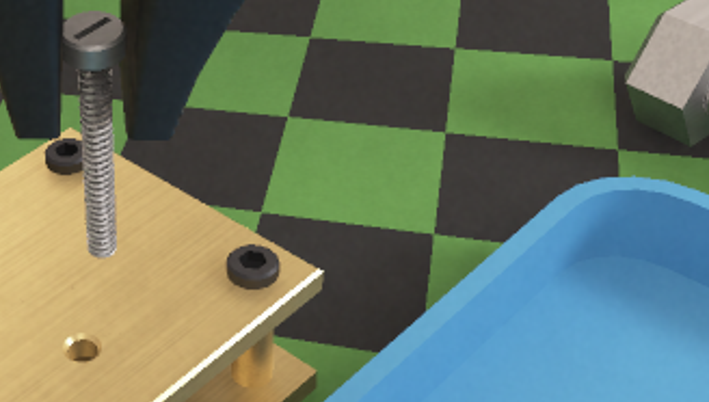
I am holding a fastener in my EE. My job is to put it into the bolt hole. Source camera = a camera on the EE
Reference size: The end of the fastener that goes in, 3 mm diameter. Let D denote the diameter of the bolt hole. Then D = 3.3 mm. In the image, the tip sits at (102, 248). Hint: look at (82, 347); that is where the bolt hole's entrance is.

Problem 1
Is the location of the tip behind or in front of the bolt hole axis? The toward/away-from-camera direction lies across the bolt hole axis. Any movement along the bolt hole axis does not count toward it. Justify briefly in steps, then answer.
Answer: Tip at (102, 248), bolt hole at (82, 347)
Gap along the axis ≈ 15.2 mm
Pushed straight in, it lands at (112, 353)
Its miss has a component of 8.3 px toward the viewer
Scale that way ≈ 6.89 px/mm
Offset = 8.3 / 6.89 = 1.2 mm
Final answer: in front
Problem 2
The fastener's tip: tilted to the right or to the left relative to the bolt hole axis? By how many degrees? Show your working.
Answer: Tip at (102, 248)
20 mm back along its center line: (95, 89)
If it were straight, that would be at (85, 81)
The difference has a component of 8.4 px to the right
At about 11.39 px/mm, that's 8.4 / 11.39 = 0.7 mm
Its tail end leans asin(0.7 / 20) = 2° that way, so its tip points to the left
Final answer: left, 2°
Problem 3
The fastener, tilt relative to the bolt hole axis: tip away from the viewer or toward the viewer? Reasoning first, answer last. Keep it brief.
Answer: If it were straight, the fastener would be seen about 48° from end-on
It's seen about 44° from end-on
Its tail end leans 48 - 44 = 4° toward the viewer, so its tip points away from the viewer
Final answer: away
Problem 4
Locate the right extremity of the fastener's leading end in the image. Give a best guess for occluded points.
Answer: (116, 247)
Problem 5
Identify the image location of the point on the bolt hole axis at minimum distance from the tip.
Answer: (69, 243)
